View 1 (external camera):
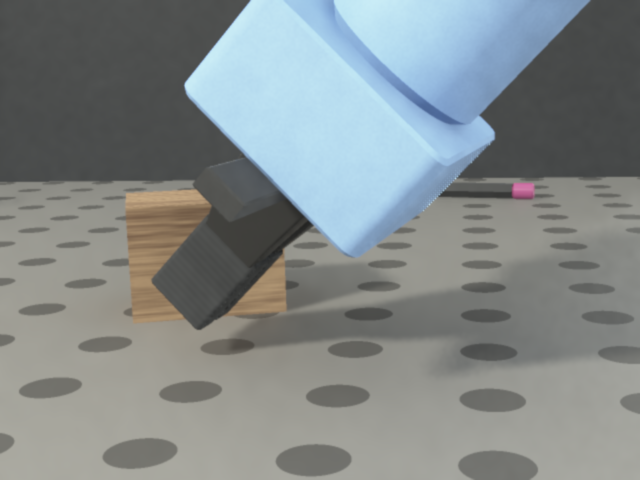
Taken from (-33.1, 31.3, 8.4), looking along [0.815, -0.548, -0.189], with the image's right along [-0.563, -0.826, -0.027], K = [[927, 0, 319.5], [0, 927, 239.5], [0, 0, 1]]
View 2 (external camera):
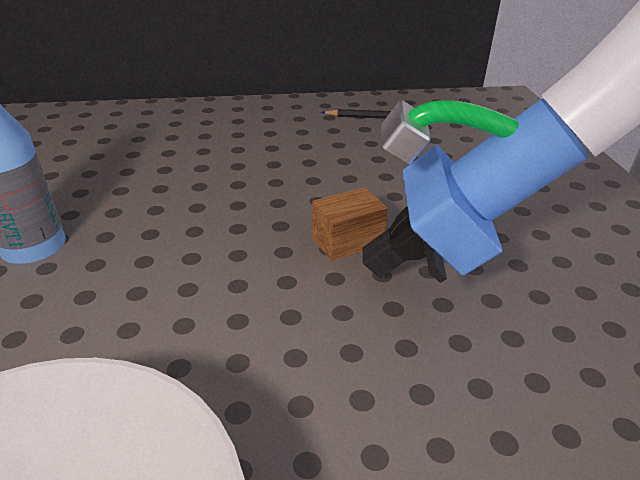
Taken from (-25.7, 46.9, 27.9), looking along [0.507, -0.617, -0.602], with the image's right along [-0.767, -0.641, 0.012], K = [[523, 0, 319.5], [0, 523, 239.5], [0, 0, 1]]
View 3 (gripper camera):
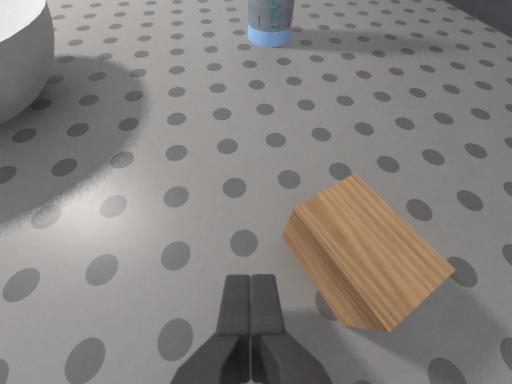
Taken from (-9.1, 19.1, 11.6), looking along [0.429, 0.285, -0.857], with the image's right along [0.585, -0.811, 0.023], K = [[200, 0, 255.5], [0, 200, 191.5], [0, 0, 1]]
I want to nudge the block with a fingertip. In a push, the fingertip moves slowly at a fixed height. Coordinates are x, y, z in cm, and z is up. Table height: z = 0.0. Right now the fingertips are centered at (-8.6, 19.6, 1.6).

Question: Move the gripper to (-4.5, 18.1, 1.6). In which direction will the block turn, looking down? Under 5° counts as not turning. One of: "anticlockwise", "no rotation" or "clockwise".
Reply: clockwise

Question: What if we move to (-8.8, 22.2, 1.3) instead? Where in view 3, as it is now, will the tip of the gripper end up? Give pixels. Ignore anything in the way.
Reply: (204, 264)
